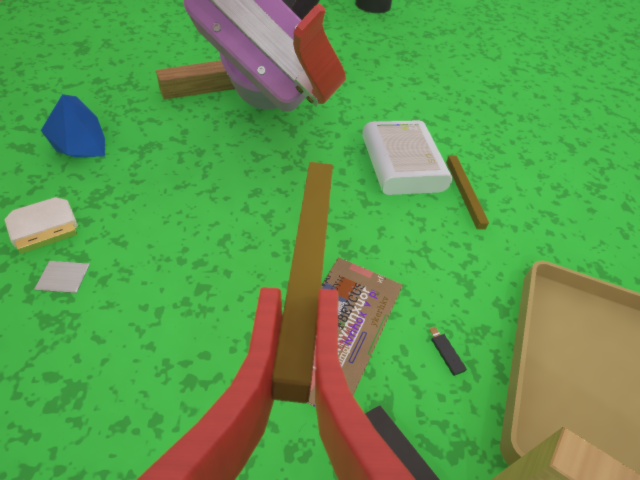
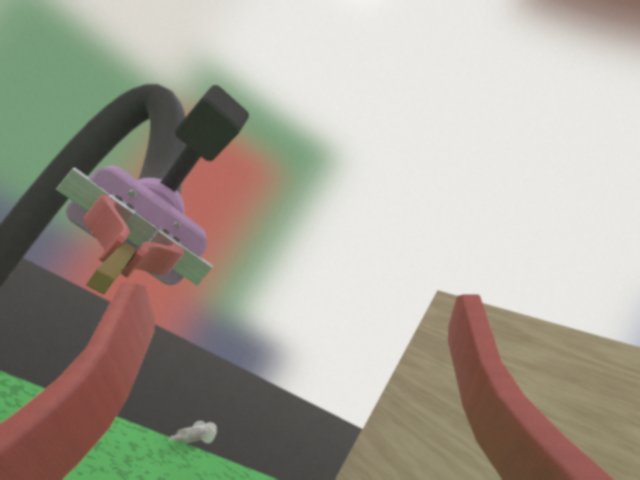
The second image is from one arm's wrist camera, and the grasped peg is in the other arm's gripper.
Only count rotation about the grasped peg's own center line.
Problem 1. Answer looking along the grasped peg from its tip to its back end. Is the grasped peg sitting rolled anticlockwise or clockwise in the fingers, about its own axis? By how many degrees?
4.6 degrees anticlockwise
